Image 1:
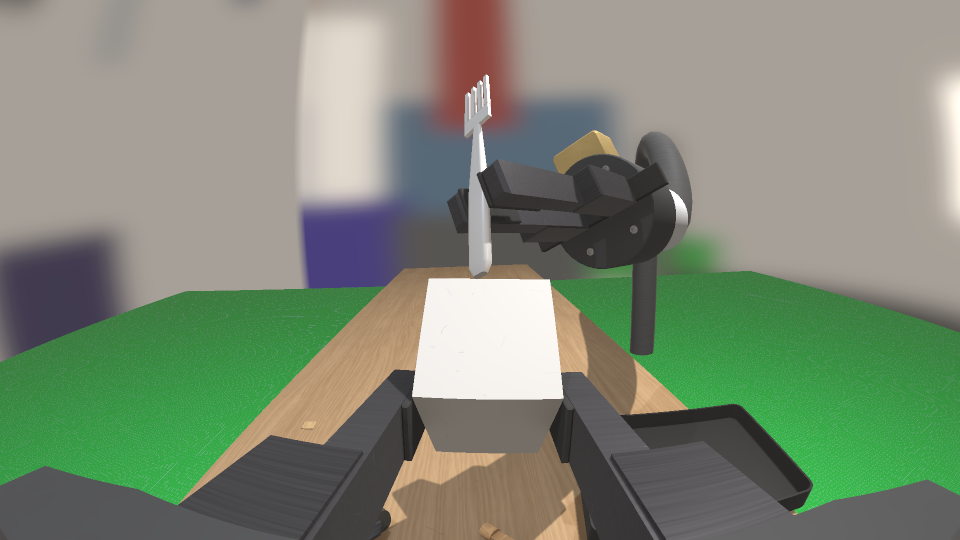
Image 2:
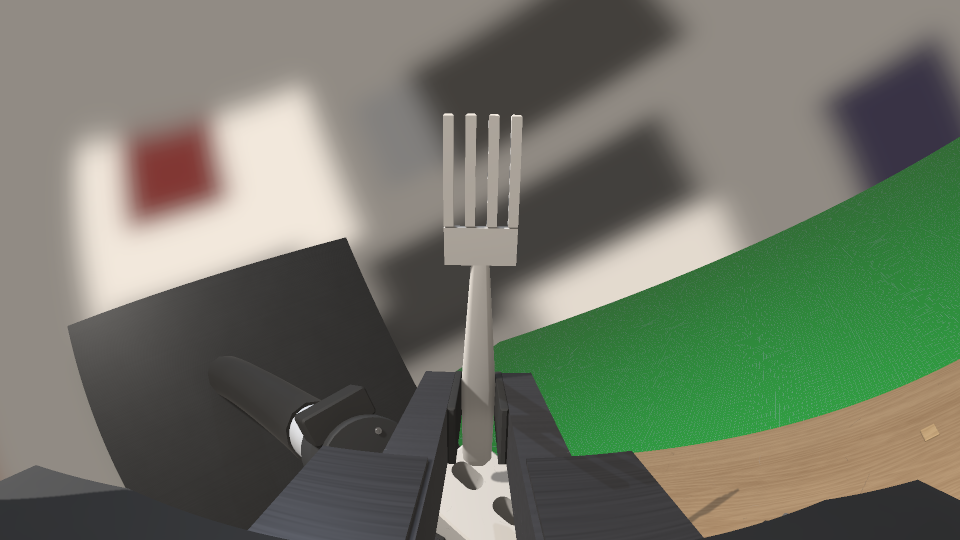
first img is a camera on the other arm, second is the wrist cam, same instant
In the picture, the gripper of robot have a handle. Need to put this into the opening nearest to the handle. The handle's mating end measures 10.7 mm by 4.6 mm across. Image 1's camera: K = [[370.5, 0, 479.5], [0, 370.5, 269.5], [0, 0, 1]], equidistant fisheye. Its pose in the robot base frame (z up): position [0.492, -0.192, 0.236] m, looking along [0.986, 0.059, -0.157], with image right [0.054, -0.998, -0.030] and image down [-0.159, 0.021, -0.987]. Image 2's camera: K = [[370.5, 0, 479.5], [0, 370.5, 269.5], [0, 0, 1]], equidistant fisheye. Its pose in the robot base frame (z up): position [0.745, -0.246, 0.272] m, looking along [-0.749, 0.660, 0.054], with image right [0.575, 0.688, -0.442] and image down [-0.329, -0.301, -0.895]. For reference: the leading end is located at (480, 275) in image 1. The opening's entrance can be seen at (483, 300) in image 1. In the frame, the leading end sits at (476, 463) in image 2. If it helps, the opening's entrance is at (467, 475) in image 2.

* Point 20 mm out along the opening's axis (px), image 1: (484, 258)
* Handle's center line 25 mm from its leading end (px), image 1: (479, 219)
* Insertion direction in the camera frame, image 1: [-0.02, 0.73, -0.69]
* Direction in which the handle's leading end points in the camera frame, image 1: [0.02, 0.88, -0.47]
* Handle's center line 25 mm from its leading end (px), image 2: (477, 419)
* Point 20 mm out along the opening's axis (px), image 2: (476, 455)
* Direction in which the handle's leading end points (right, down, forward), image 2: [-0.01, 0.92, 0.39]
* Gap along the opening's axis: 12.4 mm
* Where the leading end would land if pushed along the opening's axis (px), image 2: (471, 475)
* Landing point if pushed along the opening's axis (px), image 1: (479, 302)
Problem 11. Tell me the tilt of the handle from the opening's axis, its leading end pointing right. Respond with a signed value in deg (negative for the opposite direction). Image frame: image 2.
13
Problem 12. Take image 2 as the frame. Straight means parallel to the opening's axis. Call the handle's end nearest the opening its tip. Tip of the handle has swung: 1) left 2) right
2
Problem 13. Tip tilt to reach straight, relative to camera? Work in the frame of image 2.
8° away from the camera.
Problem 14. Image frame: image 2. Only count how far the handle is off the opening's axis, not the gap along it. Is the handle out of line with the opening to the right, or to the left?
right
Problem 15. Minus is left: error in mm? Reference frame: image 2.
1.4 mm
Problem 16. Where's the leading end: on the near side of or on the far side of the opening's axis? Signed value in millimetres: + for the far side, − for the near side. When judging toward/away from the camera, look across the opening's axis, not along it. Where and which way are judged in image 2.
0.9
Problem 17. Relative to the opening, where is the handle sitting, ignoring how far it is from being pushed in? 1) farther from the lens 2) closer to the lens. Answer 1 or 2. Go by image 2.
1
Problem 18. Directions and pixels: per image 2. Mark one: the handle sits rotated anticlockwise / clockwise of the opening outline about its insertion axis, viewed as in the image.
anticlockwise
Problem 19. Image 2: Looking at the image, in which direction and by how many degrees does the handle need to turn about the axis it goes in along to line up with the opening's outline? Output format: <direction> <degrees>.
clockwise 40
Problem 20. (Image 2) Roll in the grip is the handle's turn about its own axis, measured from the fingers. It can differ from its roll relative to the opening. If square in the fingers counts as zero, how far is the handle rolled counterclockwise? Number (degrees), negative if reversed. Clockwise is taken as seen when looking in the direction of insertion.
0
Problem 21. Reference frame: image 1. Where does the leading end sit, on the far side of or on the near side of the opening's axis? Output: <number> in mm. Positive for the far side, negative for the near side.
1.0
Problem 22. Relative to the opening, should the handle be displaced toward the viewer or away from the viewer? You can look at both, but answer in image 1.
Toward the viewer
